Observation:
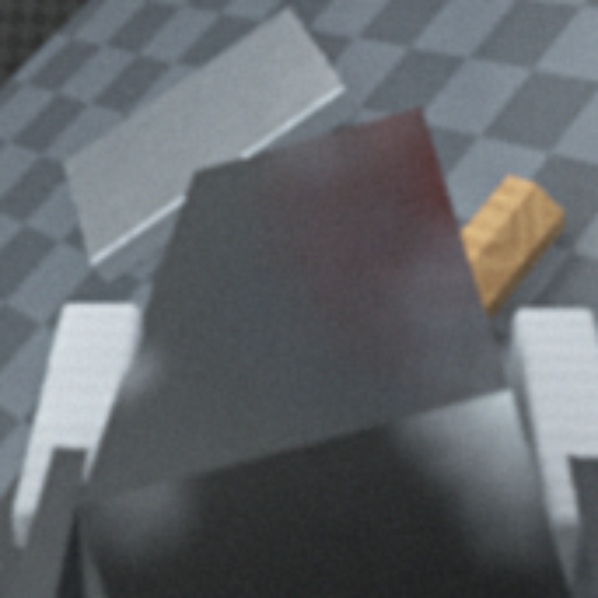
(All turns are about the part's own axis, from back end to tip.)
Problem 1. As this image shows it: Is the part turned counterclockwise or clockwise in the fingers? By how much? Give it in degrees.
Counterclockwise, 16°
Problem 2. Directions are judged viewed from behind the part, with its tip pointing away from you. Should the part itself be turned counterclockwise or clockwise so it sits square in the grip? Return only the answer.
Clockwise
